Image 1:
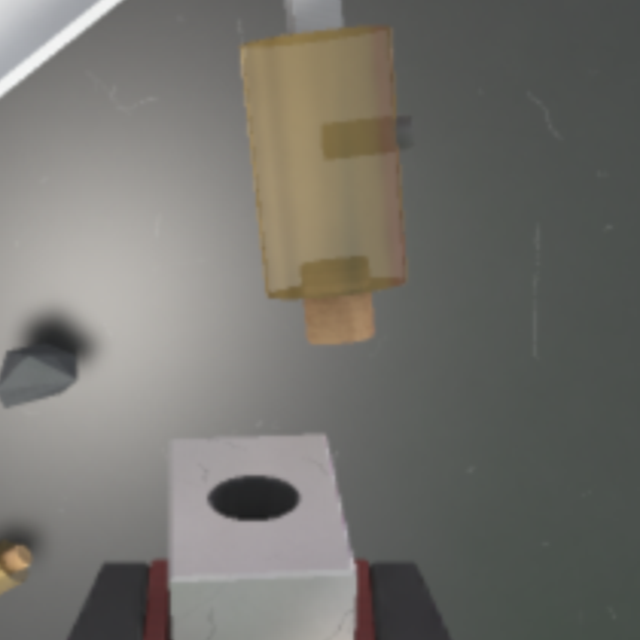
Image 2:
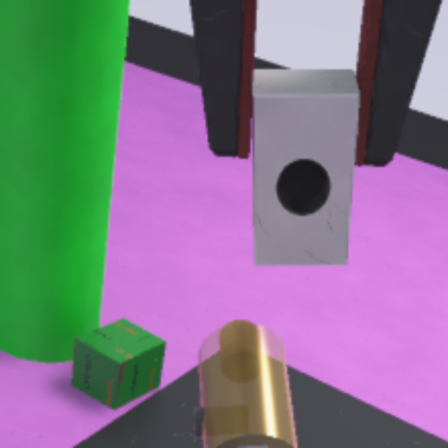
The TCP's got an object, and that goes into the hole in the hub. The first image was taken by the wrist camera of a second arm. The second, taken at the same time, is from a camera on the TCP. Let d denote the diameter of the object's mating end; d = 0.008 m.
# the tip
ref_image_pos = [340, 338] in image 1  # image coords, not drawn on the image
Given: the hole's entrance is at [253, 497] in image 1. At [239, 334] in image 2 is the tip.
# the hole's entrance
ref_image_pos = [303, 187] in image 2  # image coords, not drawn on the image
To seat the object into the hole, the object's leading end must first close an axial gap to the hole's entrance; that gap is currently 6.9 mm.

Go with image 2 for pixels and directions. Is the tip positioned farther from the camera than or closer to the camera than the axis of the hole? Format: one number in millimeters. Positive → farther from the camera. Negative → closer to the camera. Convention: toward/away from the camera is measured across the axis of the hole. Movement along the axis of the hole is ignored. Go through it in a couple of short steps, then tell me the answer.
Image 2: tip at [239, 334], hole at [303, 187]
Image 1: tip at [340, 338], hole at [253, 497]
Let g be the gap along the axis, d the offset away from image 2's camera, and s the offset to the right in image 2
s ≈ -12.0 mm
In image 2 it looks 24.1 mm out along the axis: 0.33 g + 0.94 d + 0.1 s = 24.1
In image 1 it looks 18.5 mm out along the axis: 0.87 g + 0.5 d - 0.03 s = 18.5
Solving: g = 6.7 mm, d = 24.5 mm
Final answer: 24.5
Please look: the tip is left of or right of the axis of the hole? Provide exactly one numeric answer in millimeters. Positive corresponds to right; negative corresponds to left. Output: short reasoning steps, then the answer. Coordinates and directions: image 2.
Tip at [239, 334], hole at [303, 187]
Gap along the axis ≈ 6.9 mm
Pushed straight in, it lands at [240, 317]
Its miss has a component of 63.4 px left
Scale that way ≈ 5.29 px/mm
Offset = 63.4 / 5.29 = 12.0 mm
Final answer: -12.0
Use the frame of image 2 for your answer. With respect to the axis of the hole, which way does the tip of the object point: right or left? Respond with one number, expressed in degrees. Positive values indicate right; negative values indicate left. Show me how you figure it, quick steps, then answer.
Tip at [239, 334]
20 mm back along its center line: [246, 412]
If it were straight, that would be at [236, 389]
The difference has a component of 9.5 px right
At about 5.58 px/mm, that's 9.5 / 5.58 = 1.7 mm
Its back end leans asin(1.7 / 20) = 5° that way, so its tip points left
Final answer: -5
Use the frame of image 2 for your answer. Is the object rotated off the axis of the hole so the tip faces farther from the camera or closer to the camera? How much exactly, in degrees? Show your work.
Tip at [239, 334]
20 mm back along its center line: [246, 412]
If it were straight, that would be at [236, 389]
The difference has a component of 24.7 px farther from the camera
At about 4.84 px/mm, that's 24.7 / 4.84 = 5.1 mm
Its back end leans asin(5.1 / 20) = 15° that way, so its tip points closer to the camera
Final answer: Closer, 15 degrees
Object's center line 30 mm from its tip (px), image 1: [316, 60]
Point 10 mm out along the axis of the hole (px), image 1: [252, 410]
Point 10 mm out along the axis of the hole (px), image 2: [305, 209]
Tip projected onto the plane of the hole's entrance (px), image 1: [339, 392]
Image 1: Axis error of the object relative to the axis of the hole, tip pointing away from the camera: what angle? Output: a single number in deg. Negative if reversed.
-14
